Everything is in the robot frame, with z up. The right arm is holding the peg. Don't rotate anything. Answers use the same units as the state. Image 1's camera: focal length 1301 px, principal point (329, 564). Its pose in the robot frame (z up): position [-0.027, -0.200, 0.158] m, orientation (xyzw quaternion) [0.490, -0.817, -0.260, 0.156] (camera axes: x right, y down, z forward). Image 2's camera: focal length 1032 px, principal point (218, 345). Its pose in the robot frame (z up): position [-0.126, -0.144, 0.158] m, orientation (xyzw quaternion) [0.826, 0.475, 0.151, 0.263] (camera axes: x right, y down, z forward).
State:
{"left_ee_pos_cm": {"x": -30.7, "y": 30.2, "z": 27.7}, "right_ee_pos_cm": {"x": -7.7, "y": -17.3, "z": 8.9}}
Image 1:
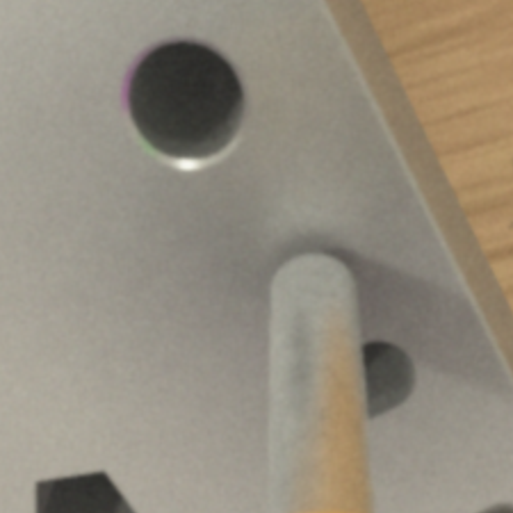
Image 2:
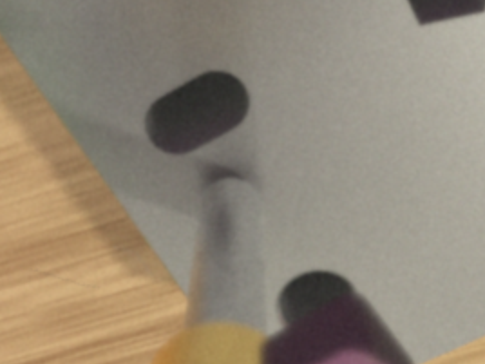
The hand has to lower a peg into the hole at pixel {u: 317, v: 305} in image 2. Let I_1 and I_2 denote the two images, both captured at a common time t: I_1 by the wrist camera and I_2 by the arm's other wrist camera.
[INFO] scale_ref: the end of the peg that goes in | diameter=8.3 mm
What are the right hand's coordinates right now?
{"x": -7.7, "y": -17.3, "z": 8.9}
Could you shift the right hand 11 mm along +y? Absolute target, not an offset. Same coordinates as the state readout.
{"x": -7.7, "y": -16.2, "z": 8.9}
